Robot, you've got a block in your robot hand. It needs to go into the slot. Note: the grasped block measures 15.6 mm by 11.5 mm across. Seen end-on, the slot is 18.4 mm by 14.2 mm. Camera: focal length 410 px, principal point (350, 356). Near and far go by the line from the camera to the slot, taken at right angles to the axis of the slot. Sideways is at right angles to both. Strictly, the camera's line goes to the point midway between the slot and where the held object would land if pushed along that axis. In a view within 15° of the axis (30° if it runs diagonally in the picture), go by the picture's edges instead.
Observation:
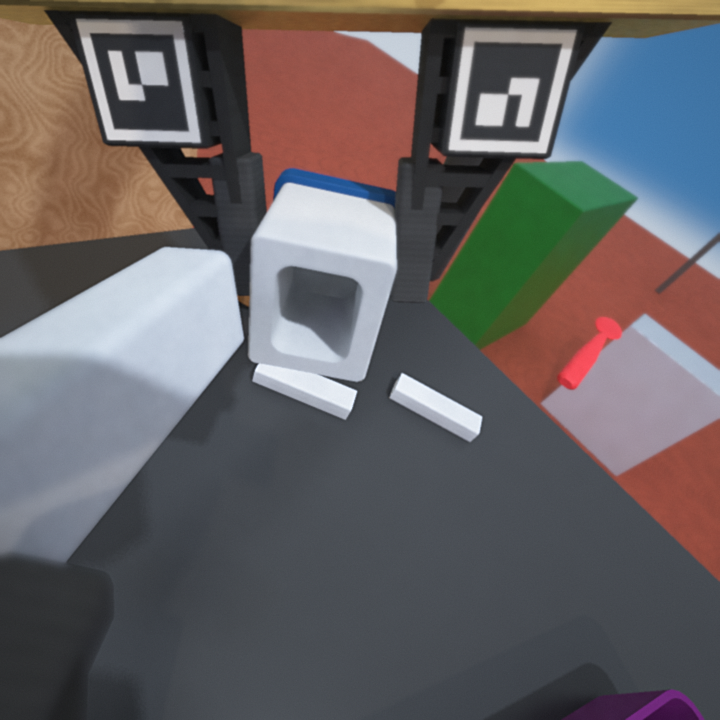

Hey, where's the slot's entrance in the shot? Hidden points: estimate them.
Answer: (314, 318)

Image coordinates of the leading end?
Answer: (202, 298)

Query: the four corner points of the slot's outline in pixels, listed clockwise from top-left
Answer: (276, 262), (367, 280), (346, 365), (269, 350)

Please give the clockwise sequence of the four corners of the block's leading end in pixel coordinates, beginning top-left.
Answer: (155, 246), (229, 251), (244, 345), (180, 338)

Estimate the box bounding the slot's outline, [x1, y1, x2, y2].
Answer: [269, 262, 367, 365]

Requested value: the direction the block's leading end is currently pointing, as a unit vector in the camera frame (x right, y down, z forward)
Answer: [0.19, -0.54, 0.82]

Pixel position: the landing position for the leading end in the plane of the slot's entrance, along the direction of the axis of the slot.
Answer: (212, 283)

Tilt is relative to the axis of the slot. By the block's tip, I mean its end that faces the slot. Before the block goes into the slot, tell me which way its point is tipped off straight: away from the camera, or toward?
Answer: Away

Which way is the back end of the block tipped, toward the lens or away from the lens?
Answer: Toward the lens

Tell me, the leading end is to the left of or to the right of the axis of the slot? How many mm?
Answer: left, 17 mm

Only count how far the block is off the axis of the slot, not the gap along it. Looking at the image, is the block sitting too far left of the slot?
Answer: Yes

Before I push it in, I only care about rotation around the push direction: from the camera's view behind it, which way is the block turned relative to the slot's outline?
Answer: Counterclockwise

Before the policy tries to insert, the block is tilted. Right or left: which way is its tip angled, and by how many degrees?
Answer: Right, 9.5 degrees
